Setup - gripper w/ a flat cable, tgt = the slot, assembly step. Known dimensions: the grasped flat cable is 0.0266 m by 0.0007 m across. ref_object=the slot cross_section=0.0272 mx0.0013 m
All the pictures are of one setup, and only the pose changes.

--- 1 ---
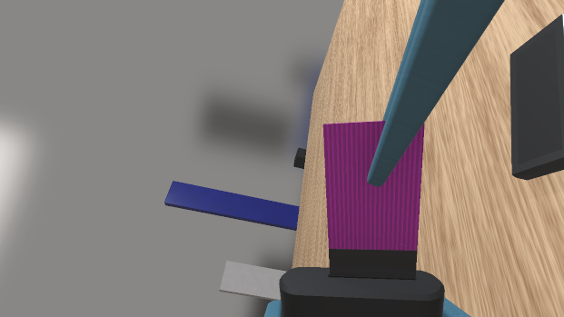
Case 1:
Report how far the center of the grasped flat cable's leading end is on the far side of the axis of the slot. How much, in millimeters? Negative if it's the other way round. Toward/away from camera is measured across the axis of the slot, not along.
-0.3
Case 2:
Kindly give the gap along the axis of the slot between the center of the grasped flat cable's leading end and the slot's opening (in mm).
0.2 mm

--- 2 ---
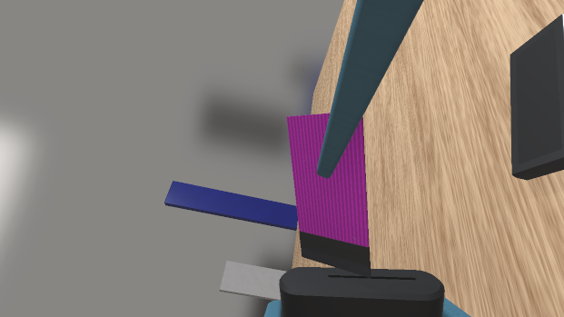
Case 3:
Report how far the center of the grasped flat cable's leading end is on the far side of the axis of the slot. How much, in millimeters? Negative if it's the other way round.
1.3
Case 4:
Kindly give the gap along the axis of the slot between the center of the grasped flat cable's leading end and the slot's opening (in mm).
2.8 mm

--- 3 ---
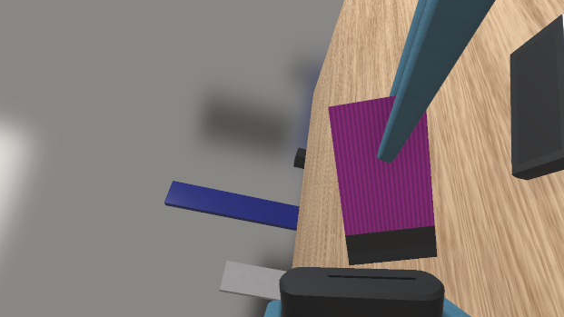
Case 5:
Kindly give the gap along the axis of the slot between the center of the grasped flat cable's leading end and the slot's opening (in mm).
6.2 mm

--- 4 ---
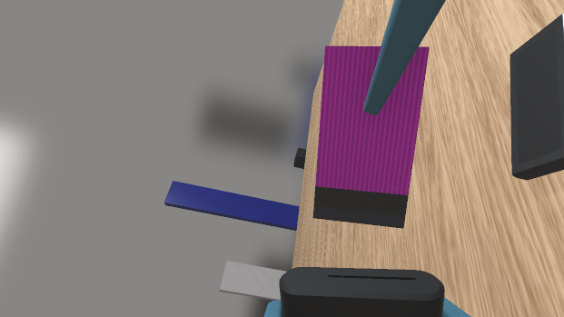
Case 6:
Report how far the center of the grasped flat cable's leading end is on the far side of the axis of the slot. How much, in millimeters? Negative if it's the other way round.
-1.4
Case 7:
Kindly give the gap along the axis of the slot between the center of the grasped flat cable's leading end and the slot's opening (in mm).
19.7 mm

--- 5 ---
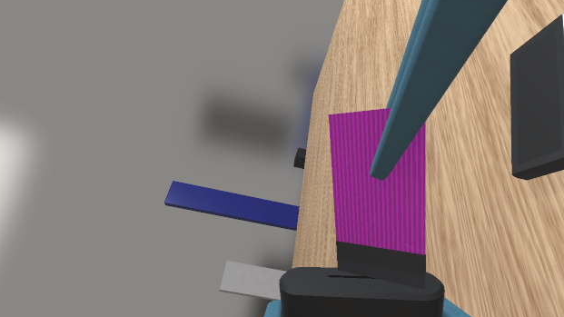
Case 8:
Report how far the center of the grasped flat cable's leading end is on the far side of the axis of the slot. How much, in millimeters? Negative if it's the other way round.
-5.7
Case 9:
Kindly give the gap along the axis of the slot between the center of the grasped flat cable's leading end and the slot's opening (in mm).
3.6 mm

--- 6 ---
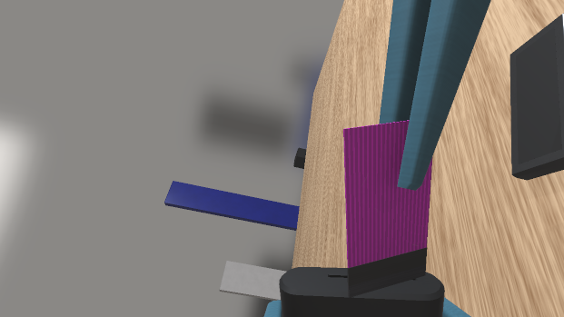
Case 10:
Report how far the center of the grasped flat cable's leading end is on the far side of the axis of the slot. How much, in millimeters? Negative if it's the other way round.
-4.0
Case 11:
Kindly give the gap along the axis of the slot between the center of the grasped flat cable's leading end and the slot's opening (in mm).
0.1 mm

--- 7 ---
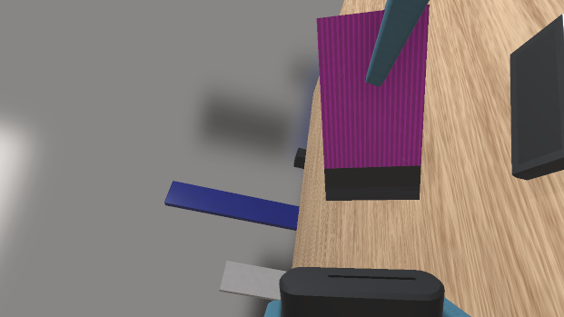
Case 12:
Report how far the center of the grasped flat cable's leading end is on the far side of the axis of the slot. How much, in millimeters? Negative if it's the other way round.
0.0
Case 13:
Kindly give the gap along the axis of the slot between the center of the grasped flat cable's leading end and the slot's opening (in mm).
26.5 mm
